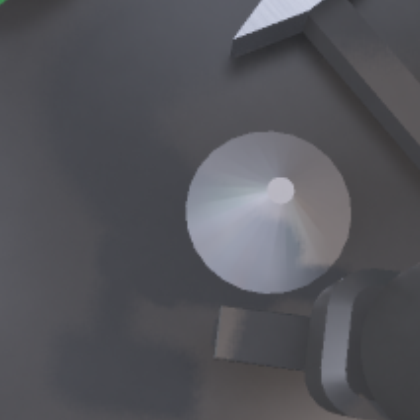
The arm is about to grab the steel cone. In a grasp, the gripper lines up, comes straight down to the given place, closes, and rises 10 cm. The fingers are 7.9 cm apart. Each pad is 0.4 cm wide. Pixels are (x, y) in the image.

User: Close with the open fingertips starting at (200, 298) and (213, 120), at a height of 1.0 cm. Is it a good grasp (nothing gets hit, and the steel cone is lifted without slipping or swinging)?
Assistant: No.
